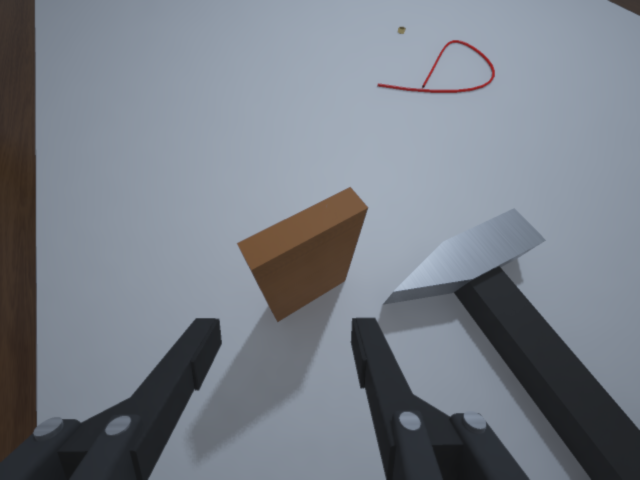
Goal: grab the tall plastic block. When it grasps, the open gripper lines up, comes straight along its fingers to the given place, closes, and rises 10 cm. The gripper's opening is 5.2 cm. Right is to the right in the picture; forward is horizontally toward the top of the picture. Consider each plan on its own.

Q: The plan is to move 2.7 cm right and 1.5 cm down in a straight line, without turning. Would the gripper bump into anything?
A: No.

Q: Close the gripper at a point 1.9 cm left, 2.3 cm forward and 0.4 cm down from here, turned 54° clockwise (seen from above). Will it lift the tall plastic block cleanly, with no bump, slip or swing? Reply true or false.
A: false

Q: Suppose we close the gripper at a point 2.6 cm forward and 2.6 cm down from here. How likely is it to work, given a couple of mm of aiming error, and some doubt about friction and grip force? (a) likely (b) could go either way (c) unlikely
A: b

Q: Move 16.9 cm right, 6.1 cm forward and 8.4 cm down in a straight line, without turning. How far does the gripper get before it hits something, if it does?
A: About 11.9 cm

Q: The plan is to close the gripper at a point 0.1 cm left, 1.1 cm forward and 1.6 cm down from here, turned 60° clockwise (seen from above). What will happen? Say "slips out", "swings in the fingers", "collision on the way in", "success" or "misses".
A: collision on the way in

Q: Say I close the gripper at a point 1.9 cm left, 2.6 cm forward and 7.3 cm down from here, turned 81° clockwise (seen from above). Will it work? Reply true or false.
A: false
